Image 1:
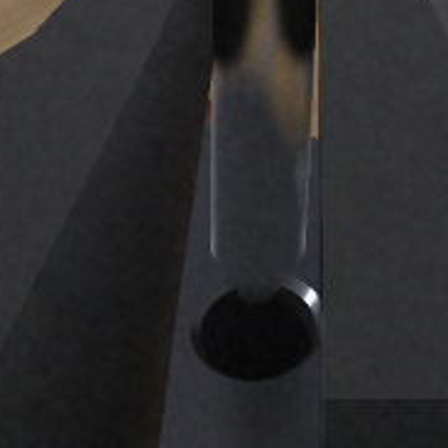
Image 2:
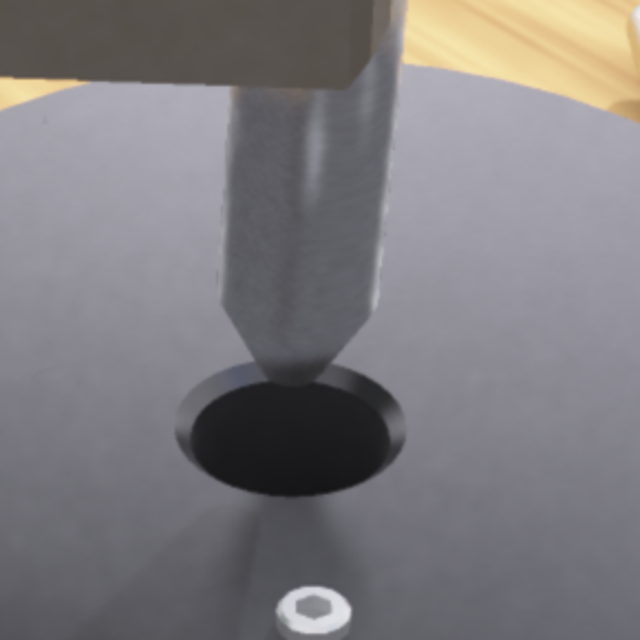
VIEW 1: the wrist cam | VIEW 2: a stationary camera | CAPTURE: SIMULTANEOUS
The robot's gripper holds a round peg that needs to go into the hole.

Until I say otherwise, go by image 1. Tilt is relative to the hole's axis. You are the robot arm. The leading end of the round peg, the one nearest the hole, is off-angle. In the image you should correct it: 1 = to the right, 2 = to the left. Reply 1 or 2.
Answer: 1
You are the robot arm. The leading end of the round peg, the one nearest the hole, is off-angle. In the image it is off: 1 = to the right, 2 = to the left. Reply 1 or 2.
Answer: 2
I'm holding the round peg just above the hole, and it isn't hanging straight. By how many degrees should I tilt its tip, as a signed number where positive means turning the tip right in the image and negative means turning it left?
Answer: 3°
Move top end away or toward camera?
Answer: toward
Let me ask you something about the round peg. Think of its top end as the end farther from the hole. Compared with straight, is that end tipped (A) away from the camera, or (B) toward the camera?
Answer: A
